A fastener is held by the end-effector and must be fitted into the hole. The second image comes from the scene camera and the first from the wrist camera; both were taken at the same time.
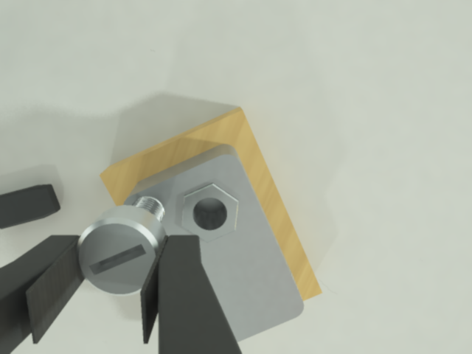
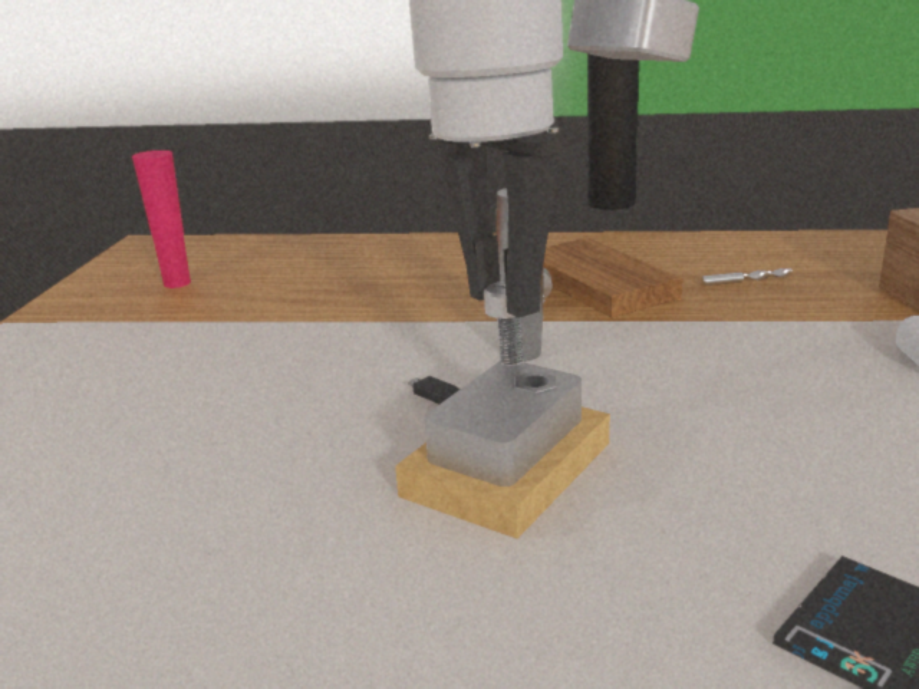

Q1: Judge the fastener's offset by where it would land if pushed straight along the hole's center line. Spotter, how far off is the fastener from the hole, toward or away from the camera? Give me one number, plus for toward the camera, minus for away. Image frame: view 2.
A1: -19.0 mm

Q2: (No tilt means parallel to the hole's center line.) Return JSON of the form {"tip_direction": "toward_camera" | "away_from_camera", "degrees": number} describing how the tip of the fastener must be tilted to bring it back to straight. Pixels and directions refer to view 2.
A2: {"tip_direction": "away_from_camera", "degrees": 3}

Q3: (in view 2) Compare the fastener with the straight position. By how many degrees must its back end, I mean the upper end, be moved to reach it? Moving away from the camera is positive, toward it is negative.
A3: -3°

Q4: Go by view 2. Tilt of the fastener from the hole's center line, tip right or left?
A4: right

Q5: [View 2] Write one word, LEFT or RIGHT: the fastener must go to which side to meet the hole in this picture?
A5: RIGHT

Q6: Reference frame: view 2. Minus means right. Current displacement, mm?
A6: 11.1 mm

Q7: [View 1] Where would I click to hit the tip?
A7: x=148, y=211

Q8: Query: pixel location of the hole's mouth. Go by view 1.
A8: x=210, y=214

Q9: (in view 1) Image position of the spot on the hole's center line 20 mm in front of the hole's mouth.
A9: x=209, y=235

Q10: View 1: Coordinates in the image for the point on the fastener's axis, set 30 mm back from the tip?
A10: x=126, y=246

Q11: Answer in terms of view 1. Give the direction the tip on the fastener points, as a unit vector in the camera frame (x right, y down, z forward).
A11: [0.00, -0.25, 0.97]

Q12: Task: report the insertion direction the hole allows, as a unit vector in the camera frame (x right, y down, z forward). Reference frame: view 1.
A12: [-0.06, -0.25, 0.97]

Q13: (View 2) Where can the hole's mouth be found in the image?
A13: x=535, y=381

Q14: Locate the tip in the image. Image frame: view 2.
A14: x=511, y=361

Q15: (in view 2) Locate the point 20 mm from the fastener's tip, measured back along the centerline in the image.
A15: x=509, y=323

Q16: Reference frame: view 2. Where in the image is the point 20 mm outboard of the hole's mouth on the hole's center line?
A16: x=534, y=343

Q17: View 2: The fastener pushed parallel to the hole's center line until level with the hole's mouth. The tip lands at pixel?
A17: x=511, y=364

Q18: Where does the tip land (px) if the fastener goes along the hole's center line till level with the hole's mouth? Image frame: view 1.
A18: x=148, y=210

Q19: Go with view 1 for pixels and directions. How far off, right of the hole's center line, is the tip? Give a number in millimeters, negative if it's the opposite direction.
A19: -21.7

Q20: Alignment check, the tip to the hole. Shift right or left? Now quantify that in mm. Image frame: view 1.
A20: right, 21.7 mm
